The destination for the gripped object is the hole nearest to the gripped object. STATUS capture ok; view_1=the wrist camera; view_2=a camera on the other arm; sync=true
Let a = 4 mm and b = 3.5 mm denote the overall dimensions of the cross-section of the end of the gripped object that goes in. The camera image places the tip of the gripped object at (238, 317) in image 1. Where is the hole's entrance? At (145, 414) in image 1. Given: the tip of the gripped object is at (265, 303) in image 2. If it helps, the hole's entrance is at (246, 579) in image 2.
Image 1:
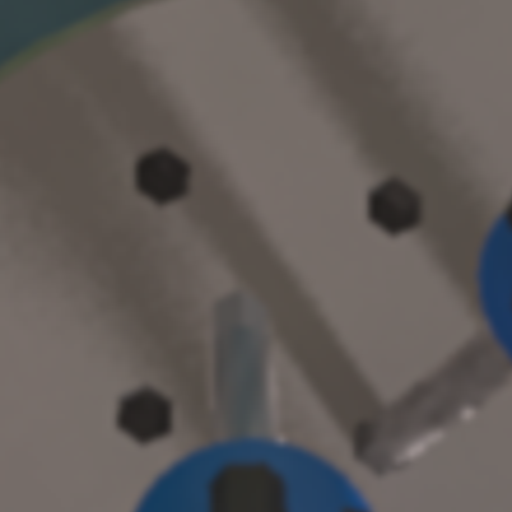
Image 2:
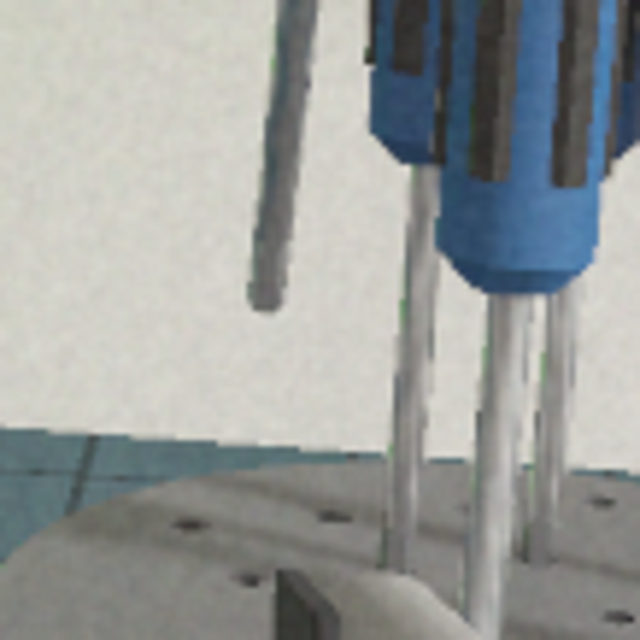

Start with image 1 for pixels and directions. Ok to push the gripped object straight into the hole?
Not yet. Tilt the gripped object's rear end 12 degrees right and 27 degrees up in the image, pivoting on its leading end. Roll it 4 degrees clockwise, as seen from its rear end. Then slide it straight in.
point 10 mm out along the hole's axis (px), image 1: (173, 385)
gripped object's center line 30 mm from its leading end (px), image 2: (290, 79)
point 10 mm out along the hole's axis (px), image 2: (252, 491)
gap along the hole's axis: 31 mm
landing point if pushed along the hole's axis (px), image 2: (245, 579)
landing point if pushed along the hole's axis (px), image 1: (144, 414)
